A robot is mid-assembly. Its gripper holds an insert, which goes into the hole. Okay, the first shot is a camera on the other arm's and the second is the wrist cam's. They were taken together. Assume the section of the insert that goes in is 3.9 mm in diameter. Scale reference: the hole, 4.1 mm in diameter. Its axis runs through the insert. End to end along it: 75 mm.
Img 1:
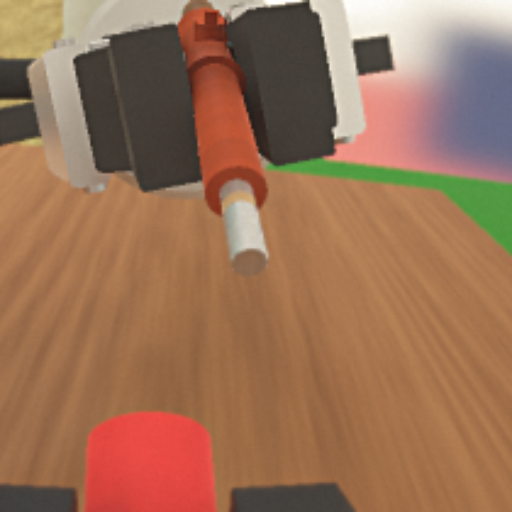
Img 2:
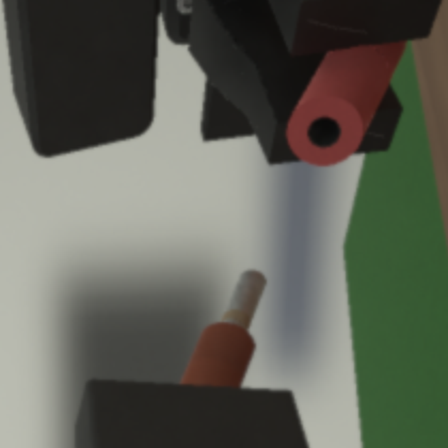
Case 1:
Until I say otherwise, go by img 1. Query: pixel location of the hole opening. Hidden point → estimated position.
[149, 444]
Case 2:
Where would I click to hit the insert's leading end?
[249, 262]
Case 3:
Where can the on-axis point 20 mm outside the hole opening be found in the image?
[145, 271]
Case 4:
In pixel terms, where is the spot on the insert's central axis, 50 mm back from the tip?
[209, 63]
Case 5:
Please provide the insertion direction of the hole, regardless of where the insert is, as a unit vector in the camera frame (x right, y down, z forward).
[0.02, 0.64, -0.77]
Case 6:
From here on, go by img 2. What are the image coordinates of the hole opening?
[324, 132]
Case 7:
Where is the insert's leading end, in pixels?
[252, 280]
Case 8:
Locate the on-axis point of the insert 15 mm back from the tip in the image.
[221, 357]
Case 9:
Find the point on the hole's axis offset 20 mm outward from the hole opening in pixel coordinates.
[276, 221]
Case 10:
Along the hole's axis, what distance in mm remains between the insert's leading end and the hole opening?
19.5 mm
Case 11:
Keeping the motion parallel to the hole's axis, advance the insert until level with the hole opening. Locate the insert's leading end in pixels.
[296, 196]
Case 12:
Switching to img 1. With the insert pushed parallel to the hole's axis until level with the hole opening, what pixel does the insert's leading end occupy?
[278, 430]
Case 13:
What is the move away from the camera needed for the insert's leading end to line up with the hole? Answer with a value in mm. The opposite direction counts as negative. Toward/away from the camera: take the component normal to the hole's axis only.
0.3
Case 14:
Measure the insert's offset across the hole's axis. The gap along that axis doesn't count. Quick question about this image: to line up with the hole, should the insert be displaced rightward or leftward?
It should be displaced leftward.
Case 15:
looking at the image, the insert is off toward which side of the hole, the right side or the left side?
the right side
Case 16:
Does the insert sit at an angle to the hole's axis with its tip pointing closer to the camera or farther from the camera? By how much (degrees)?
Closer, 4 degrees
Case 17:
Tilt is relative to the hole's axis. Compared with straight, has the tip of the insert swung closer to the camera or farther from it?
closer
